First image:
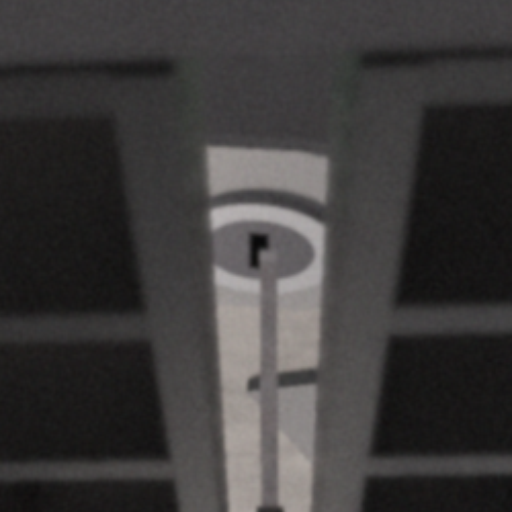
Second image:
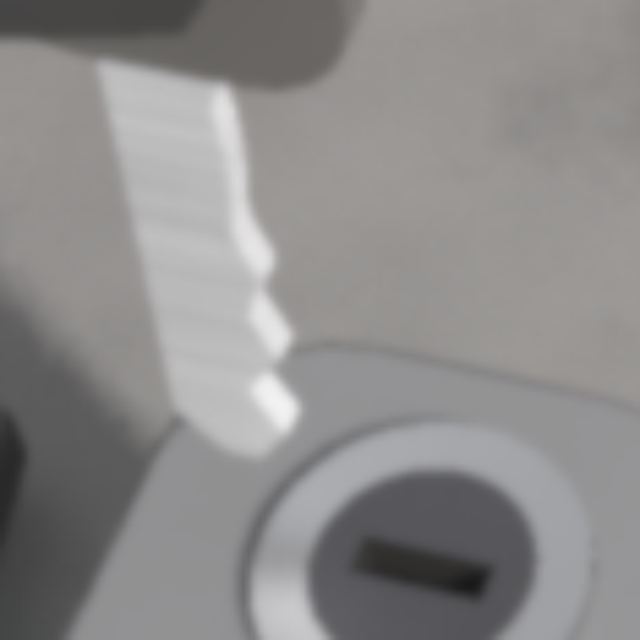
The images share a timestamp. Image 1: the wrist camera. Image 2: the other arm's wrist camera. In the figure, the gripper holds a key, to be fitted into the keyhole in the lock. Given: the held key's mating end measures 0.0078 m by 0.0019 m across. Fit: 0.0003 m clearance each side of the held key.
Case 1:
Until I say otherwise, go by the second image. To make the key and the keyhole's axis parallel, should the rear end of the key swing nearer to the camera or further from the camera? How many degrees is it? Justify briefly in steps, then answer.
Tip at (250, 441)
30 mm back along its center line: (180, 99)
If it were straight, that would be at (159, 143)
The difference has a component of 38.6 px further from the camera
At about 14.4 px/mm, that's 38.6 / 14.4 = 2.7 mm
Its rear end leans asin(2.7 / 30) = 5° that way, so its tip points nearer to the camera
Final answer: nearer, 5°

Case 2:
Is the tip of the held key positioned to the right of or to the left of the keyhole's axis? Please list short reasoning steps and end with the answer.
Tip at (250, 441), keyhole at (421, 568)
Gap along the axis ≈ 7.0 mm
Pushed straight in, it lands at (269, 503)
Its miss has a component of 129.4 px to the left
Scale that way ≈ 17.04 px/mm
Offset = 129.4 / 17.04 = 7.6 mm
Final answer: left

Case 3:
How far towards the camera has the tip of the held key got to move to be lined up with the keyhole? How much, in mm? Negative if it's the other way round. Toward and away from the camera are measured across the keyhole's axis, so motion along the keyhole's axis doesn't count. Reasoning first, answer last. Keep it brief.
The second image: tip at (250, 441), keyhole at (421, 568)
The first image: tip at (268, 256), keyhole at (259, 251)
Let g be the gap along the axis, d the offset away from the second image's camera, and s the offset to the right in the second image
s ≈ -7.6 mm
In the second image it looks 10.0 mm out along the axis: 0.52 g + 0.85 d + 0.03 s = 10.0
In the first image it looks 0.5 mm out along the axis: 0.86 g - 0.32 d + 0.4 s = 0.5
Solving: g = 7.0 mm, d = 7.8 mm
Final answer: 7.8

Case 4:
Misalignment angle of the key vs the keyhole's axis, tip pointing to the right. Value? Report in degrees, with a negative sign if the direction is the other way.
-3
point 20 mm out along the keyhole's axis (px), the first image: (241, 397)
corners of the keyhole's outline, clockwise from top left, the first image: (248, 231), (269, 233), (269, 269), (249, 268)
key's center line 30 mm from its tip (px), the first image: (269, 496)
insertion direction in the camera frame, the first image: [0.13, -0.94, 0.31]
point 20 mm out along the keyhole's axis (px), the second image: (374, 386)
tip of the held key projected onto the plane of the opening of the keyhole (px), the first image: (274, 204)

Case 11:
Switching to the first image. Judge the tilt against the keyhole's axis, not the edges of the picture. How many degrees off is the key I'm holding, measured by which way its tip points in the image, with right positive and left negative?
-6°
